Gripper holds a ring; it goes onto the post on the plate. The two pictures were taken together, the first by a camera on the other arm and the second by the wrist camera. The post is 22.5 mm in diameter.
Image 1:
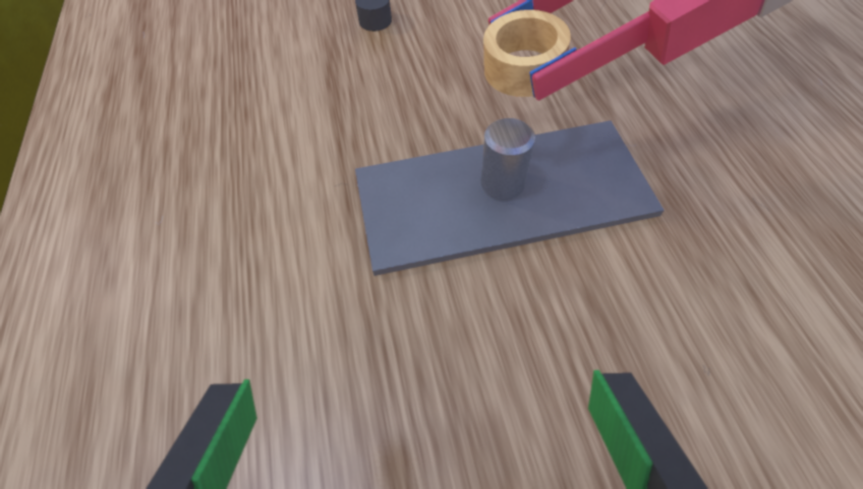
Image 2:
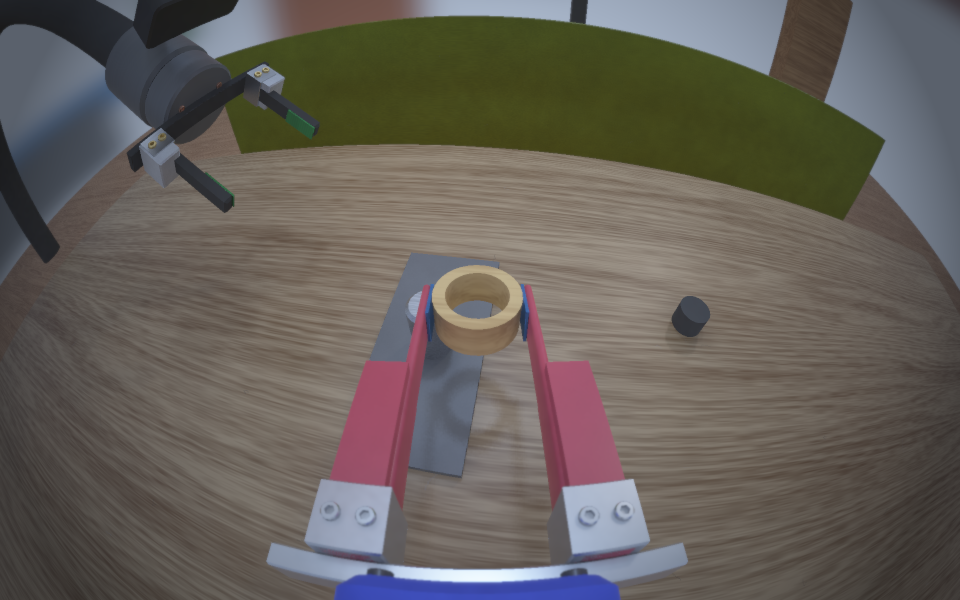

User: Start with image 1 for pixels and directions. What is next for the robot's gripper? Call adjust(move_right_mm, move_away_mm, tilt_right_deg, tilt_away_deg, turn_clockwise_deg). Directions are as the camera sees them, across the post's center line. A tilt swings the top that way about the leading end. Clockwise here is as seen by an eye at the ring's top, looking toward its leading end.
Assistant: adjust(-2.0, -30.5, 4, 2, 0)
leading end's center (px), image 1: (524, 69)
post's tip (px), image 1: (510, 132)
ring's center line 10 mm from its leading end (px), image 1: (525, 50)
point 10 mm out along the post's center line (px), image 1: (512, 115)
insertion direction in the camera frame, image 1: [0.03, 0.52, 0.85]
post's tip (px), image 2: (426, 304)
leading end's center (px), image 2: (477, 322)
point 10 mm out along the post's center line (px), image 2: (424, 290)
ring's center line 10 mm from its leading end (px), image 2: (477, 306)
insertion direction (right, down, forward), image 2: [0.00, 0.66, 0.75]
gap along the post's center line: 10 mm
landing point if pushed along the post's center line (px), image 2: (477, 335)
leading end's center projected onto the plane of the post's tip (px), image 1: (521, 87)

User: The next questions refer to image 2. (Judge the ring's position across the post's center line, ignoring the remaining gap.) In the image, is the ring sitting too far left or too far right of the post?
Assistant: Right

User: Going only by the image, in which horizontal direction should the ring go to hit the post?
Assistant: Leftward
